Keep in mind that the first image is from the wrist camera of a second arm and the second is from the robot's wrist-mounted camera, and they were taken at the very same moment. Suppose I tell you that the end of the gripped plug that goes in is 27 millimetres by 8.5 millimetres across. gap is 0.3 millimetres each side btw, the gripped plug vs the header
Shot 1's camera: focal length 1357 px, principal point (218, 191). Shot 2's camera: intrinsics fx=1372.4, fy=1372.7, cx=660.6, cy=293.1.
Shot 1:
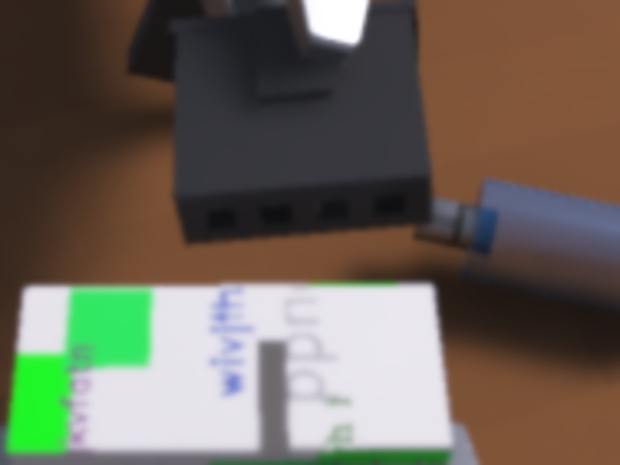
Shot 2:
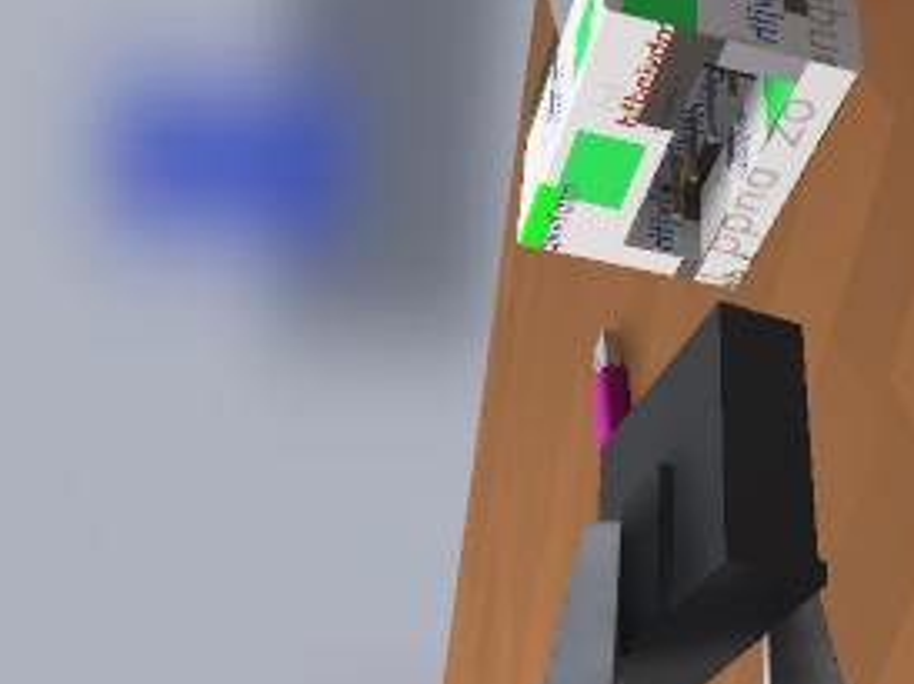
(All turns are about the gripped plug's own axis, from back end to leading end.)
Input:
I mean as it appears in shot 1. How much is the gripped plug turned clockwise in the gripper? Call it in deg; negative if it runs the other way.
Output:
-25.9

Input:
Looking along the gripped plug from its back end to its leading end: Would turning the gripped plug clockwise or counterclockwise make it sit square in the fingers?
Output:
counterclockwise

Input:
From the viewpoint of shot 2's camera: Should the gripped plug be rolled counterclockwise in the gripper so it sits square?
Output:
yes

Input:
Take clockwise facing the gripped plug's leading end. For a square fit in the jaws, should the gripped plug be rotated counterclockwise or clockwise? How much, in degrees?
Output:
25.9° clockwise
